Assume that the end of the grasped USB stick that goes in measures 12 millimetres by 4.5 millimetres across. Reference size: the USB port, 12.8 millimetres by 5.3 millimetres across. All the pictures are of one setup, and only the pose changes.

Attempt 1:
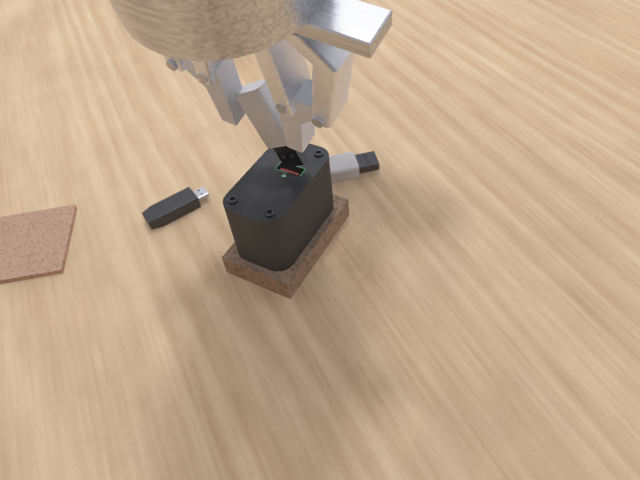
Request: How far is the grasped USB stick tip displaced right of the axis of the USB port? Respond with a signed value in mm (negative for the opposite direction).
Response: 3.3

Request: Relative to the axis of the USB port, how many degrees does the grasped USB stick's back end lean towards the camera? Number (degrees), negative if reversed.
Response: -15.1
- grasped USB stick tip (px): x=296, y=163
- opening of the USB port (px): x=290, y=169

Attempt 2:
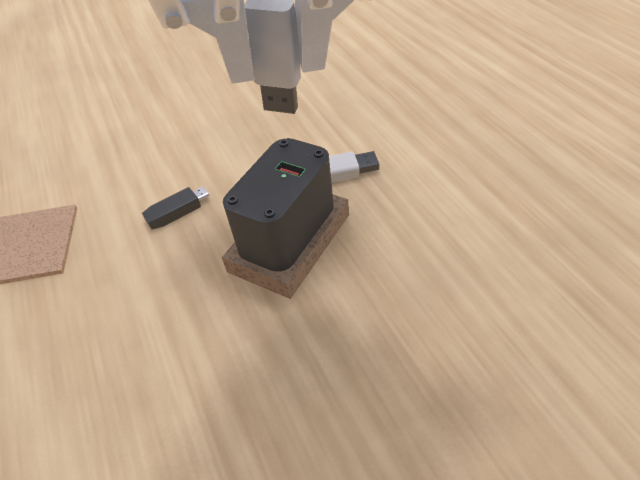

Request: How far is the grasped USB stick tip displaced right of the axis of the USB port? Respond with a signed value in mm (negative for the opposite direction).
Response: 0.3

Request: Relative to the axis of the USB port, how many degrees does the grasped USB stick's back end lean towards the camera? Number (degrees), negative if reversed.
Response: 1.5
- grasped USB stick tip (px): x=280, y=108
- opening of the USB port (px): x=290, y=169

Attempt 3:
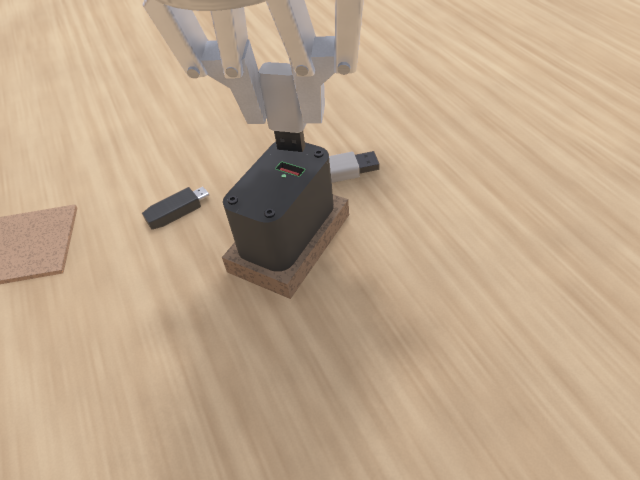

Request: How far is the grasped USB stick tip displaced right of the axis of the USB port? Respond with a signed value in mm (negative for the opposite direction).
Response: 2.0

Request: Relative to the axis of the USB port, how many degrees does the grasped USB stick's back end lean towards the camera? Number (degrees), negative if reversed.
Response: 0.0
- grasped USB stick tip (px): x=291, y=148
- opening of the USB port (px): x=290, y=169

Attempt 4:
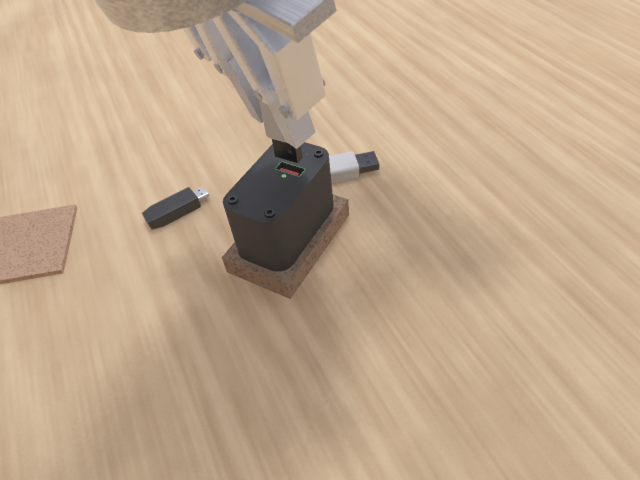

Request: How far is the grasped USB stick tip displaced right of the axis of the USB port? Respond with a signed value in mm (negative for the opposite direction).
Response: 0.3

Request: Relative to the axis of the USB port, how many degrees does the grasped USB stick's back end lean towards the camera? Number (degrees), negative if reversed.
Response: 0.0
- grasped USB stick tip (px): x=288, y=157
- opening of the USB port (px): x=290, y=169

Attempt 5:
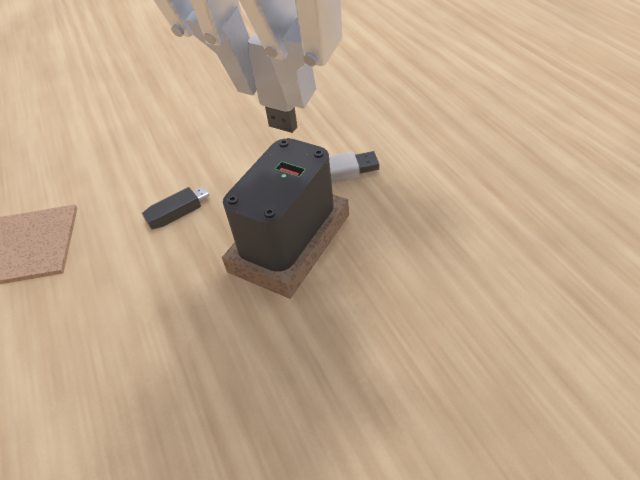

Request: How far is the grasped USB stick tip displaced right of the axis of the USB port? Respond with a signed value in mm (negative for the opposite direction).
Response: 0.0

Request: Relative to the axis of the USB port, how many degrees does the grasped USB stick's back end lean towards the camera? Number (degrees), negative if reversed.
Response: 0.0
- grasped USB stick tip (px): x=283, y=127
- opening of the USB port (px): x=290, y=169

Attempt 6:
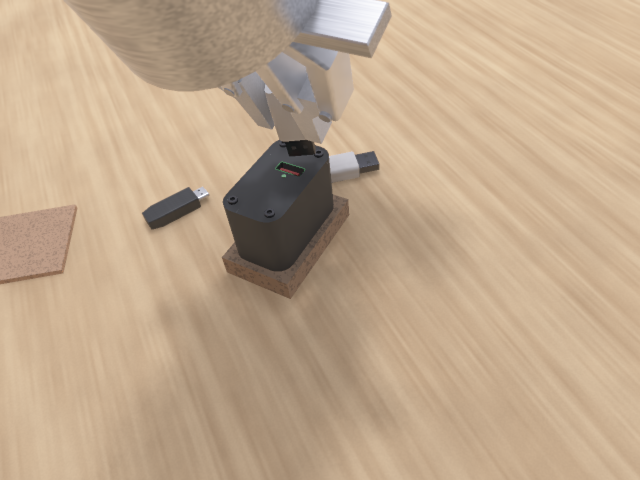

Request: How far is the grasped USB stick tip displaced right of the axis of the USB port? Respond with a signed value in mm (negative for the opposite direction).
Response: 6.6

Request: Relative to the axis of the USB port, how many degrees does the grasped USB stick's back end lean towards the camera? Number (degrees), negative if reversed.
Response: 7.8
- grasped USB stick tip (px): x=302, y=152
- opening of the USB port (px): x=290, y=169

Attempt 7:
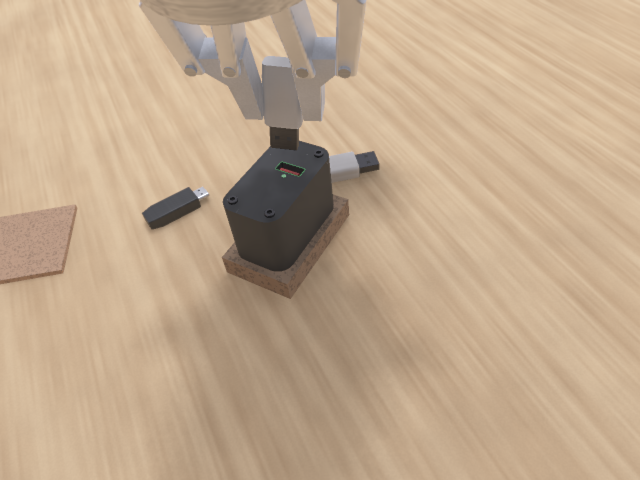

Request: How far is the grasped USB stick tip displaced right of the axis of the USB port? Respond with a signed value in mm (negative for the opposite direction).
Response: -0.8

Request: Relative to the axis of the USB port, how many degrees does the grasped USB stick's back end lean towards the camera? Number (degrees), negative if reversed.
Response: -4.0
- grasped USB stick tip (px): x=284, y=146
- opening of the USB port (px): x=290, y=169

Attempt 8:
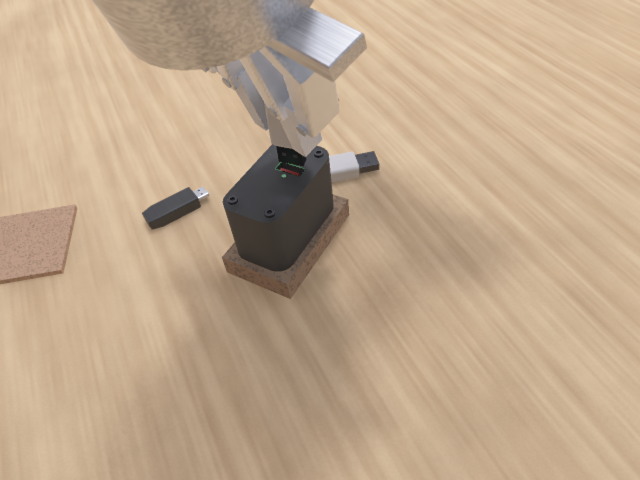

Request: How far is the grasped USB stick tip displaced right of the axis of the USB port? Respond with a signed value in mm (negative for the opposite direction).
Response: 1.6

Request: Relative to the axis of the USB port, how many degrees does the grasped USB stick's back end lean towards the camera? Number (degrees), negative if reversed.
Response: 5.2
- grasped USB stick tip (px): x=292, y=160
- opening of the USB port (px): x=290, y=169
